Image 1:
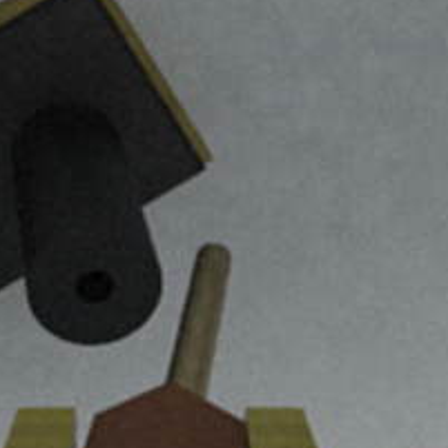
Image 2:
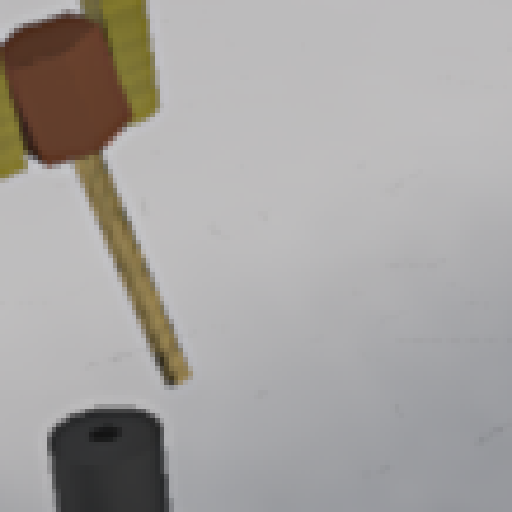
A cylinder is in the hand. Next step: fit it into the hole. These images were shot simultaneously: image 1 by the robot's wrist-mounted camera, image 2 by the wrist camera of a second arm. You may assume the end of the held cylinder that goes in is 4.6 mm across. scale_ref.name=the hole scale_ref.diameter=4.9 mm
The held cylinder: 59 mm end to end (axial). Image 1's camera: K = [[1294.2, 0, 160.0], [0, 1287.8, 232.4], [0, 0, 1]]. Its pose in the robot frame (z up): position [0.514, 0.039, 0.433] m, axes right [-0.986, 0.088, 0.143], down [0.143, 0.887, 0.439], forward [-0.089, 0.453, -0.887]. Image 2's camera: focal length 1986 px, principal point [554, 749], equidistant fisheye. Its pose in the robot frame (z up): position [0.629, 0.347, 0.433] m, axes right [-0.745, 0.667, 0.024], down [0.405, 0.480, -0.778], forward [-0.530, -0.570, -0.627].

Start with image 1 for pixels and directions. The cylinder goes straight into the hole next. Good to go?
Not yet. Tilt the cylinder's back end 15° to the right and 6° away from the viewer, pivoting on its tip. Shift the cylinder 0.015 m to the left and 0.001 m away from the viewer. Then push it straight in.

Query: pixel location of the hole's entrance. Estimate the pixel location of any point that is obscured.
[95, 287]

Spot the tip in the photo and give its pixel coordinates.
[214, 258]

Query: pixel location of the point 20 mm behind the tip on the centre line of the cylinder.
[197, 336]

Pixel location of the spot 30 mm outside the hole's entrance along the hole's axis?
[122, 421]

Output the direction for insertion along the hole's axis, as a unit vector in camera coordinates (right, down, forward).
[-0.14, -0.44, 0.89]

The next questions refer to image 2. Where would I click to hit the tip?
[177, 377]

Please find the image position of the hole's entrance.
[104, 434]

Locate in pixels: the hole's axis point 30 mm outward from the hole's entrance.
[85, 249]

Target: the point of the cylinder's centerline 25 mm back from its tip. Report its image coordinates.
[121, 242]

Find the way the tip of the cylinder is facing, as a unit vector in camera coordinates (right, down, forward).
[0.21, 0.67, 0.71]

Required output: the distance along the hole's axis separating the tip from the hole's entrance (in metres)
0.003

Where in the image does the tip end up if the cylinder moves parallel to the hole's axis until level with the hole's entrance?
[179, 393]

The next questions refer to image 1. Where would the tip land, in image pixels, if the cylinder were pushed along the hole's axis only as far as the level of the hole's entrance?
[210, 248]
